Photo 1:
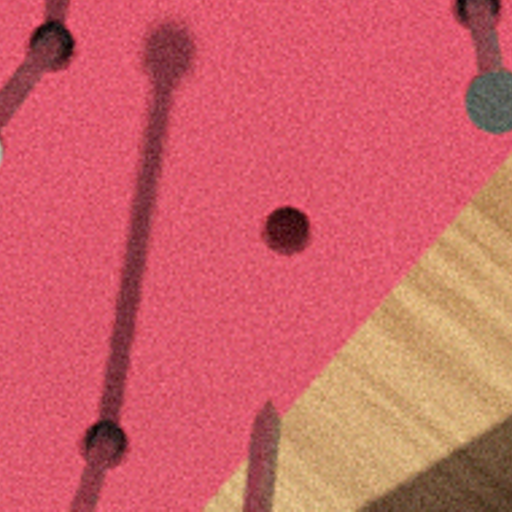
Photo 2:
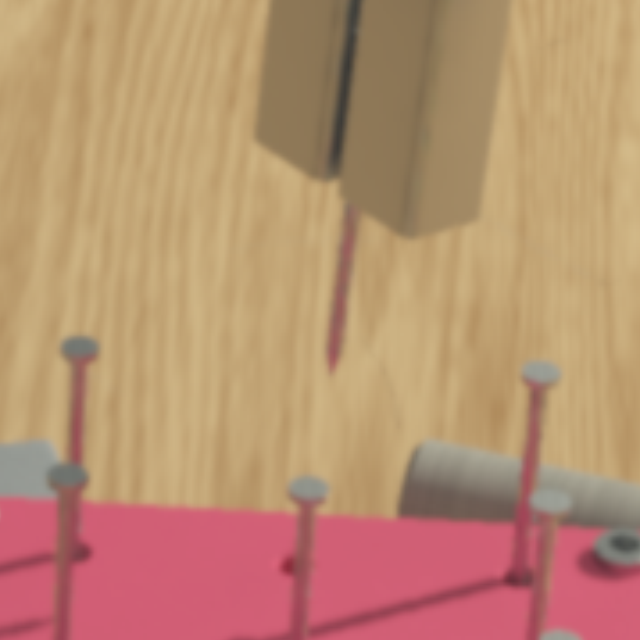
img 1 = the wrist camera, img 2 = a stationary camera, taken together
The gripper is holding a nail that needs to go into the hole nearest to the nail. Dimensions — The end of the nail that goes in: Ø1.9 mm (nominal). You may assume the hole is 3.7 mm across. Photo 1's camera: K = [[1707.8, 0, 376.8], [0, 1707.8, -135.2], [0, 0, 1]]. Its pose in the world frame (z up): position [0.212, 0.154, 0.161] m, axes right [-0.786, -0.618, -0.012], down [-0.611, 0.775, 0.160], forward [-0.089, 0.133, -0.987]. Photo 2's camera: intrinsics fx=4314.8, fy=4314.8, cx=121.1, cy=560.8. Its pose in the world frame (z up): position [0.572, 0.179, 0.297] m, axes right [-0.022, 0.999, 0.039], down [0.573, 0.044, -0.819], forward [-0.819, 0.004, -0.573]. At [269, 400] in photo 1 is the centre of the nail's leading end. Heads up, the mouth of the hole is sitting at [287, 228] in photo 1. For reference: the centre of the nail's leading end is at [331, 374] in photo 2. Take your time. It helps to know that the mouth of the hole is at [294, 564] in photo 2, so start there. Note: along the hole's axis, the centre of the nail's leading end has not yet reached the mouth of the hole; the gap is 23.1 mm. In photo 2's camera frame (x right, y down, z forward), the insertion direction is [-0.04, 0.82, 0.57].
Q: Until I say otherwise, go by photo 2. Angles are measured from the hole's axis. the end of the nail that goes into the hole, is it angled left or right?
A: left
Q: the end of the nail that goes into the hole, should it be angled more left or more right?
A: right
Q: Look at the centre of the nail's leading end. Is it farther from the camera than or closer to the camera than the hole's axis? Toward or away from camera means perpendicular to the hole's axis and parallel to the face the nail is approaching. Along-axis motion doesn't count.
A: Farther
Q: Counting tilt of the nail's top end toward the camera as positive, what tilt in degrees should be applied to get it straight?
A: 3°
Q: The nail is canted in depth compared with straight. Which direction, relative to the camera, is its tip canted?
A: Toward the camera
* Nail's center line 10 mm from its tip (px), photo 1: [259, 485]
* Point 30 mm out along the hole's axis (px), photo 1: [257, 402]
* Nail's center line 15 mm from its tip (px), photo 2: [347, 249]
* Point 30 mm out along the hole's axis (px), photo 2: [312, 329]
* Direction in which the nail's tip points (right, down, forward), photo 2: [-0.09, 0.85, 0.53]
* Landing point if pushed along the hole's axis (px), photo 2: [316, 553]
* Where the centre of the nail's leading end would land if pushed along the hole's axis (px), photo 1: [290, 267]
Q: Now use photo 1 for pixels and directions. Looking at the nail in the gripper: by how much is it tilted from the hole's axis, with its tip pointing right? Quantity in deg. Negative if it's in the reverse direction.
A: -1
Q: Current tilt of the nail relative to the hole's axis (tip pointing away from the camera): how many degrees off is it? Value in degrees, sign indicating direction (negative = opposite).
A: -4
